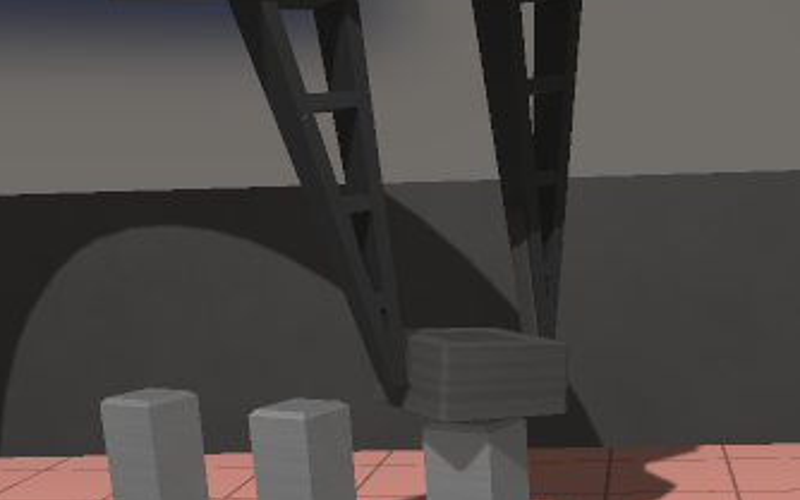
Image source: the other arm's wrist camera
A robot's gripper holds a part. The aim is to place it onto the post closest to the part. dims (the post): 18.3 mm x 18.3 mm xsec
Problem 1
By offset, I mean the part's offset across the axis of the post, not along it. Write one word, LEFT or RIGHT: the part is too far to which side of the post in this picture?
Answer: LEFT
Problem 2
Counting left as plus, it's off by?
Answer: 1.2 mm
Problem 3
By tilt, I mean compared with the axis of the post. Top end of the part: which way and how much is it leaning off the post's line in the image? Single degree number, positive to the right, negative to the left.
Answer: 5.0°
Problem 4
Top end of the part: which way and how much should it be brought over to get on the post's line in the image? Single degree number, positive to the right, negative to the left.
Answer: -5.0°
